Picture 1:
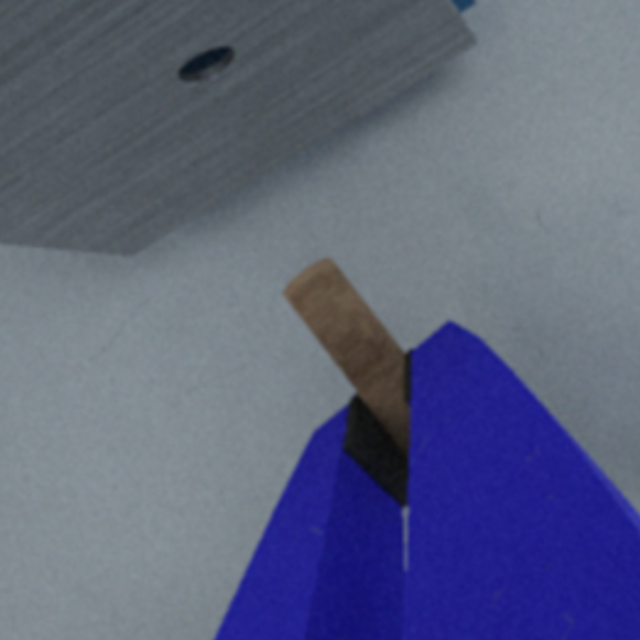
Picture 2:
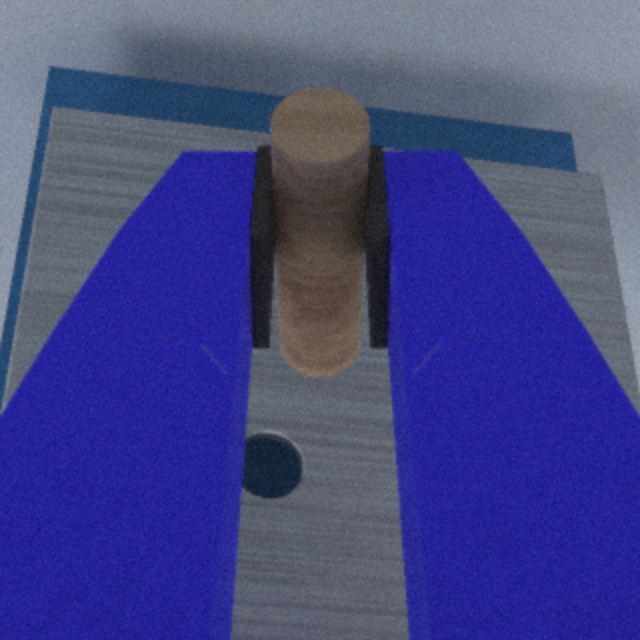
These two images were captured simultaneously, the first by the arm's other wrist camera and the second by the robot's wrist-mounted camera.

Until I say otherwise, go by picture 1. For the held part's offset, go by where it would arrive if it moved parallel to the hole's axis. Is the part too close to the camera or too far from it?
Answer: Too close
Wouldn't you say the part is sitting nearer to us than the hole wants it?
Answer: Yes
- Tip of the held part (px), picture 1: [307, 276]
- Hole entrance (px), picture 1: [207, 66]
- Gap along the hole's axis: 32.2 mm
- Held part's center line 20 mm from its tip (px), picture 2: [320, 218]
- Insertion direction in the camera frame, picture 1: [-0.46, -0.89, 0.03]
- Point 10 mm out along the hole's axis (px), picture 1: [241, 131]
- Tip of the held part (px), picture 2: [320, 341]
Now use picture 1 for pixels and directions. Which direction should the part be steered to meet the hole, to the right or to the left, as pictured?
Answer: It should be steered to the right.
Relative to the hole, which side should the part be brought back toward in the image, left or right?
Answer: Right
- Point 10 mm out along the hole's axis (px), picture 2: [282, 422]
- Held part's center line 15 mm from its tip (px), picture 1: [377, 367]
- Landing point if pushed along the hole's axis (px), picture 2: [267, 489]
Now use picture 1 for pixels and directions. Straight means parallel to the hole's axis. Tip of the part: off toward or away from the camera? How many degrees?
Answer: Away, 3.6°
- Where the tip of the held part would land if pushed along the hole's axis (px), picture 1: [196, 59]
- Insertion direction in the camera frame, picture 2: [-0.19, 0.65, 0.74]
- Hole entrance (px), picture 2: [268, 463]
